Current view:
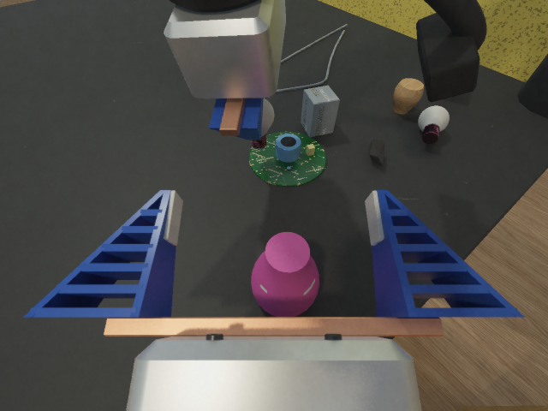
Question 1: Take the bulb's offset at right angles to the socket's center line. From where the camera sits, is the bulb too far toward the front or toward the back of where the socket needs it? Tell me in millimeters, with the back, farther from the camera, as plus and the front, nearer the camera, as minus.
-9 mm
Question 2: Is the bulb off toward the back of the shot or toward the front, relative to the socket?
Toward the front
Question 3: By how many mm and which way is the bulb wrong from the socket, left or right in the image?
27 mm left
